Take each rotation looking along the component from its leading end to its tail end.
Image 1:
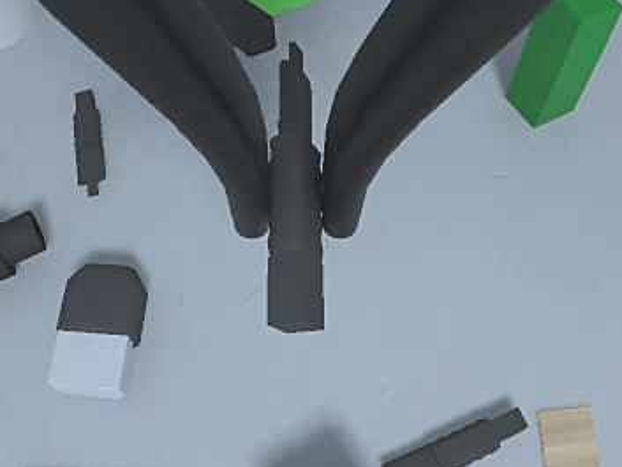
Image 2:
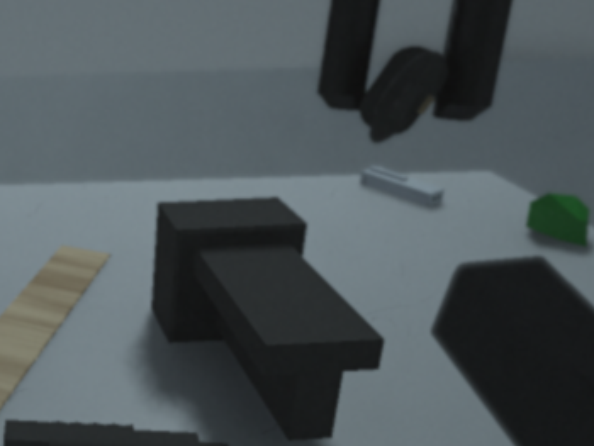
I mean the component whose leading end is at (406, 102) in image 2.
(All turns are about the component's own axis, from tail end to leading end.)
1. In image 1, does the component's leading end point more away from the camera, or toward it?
Away

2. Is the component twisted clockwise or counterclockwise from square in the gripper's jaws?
Clockwise

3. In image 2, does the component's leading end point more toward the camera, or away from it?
Toward
